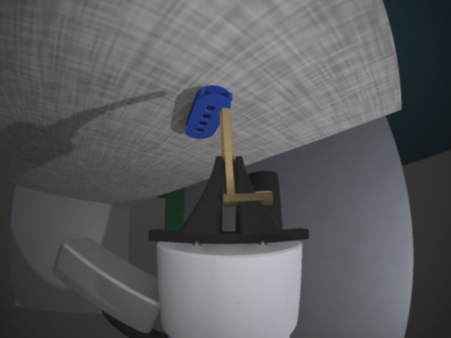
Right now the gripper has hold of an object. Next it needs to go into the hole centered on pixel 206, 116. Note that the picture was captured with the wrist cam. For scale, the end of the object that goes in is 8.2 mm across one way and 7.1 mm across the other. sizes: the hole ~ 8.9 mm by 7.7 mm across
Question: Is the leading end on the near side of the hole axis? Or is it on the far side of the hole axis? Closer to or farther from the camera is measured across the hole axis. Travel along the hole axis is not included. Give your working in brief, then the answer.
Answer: Leading end at (225, 110), hole at (206, 116)
Gap along the axis ≈ 20.1 mm
Pushed straight in, it lands at (224, 90)
Its miss has a component of 26.5 px to the near side
Scale that way ≈ 0.7 px/mm
Offset = 26.5 / 0.7 = 37.9 mm
Answer: near side

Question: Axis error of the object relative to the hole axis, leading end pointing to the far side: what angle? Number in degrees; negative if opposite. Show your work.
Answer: Leading end at (225, 110)
50 mm back along its center line: (229, 174)
If it were straight, that would be at (227, 178)
The difference has a component of 3.3 px to the near side
At about 0.47 px/mm, that's 3.3 / 0.47 = 7.0 mm
Its tail end leans asin(7.0 / 50) = 8° that way, so its leading end points to the far side
Answer: 8

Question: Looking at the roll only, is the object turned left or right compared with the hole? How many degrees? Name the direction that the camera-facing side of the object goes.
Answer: Unclear from this view: probably between 36° left and 5° right. A closer look or another angle would help.

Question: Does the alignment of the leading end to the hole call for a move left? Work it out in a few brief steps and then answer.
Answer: Leading end at (225, 110), hole at (206, 116)
Gap along the axis ≈ 20.1 mm
Pushed straight in, it lands at (224, 90)
Its miss has a component of 17.9 px right
Scale that way ≈ 1.18 px/mm
Offset = 17.9 / 1.18 = 15.2 mm
Answer: yes

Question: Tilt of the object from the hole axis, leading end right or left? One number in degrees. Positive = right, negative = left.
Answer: -1
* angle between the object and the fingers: 13°
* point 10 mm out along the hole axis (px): (206, 126)
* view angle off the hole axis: 57°
